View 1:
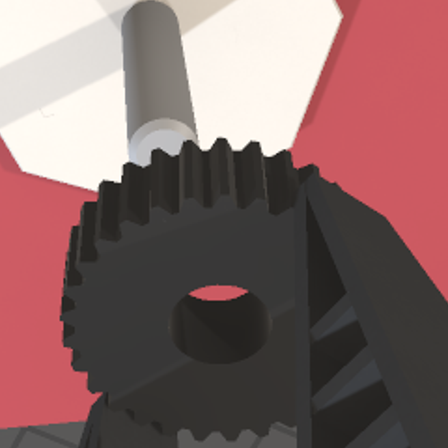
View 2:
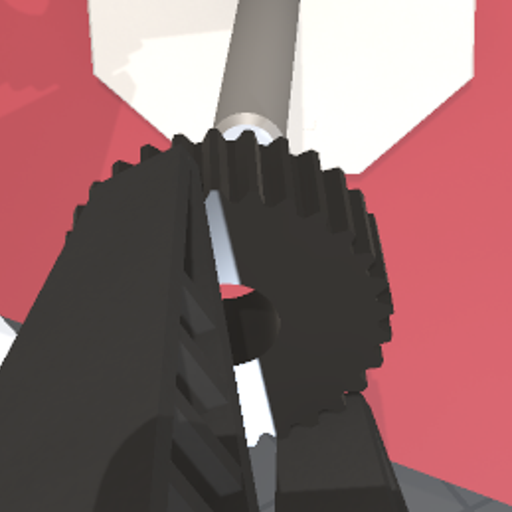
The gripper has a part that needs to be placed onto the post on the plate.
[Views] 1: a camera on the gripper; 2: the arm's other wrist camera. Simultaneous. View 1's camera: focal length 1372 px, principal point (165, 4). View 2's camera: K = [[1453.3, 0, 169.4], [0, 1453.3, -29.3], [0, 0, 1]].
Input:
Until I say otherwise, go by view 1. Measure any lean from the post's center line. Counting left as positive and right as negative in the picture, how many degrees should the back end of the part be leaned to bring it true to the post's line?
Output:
-4°
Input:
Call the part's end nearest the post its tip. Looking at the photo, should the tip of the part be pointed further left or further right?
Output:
It should be pointed further left.
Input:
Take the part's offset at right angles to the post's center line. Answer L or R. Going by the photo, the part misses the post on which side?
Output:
R
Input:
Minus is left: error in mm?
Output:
5.4 mm
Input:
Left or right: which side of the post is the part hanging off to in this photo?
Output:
right
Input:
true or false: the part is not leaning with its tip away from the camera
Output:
true
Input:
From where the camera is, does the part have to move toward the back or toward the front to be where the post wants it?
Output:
back
